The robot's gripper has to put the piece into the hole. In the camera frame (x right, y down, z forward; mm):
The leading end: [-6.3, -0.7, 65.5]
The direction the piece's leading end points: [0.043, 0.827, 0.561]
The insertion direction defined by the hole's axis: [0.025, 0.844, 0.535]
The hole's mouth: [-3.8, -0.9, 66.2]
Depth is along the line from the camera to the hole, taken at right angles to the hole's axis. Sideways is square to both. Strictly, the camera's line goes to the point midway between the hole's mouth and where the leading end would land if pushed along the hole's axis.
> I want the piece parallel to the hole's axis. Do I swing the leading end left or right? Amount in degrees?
Left, 1°
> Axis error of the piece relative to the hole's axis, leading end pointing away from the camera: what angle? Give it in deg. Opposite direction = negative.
+2
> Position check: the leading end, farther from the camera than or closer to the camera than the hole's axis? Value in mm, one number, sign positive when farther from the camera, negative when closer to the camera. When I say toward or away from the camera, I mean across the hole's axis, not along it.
-0.4
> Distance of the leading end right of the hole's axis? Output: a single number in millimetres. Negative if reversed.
-2.6
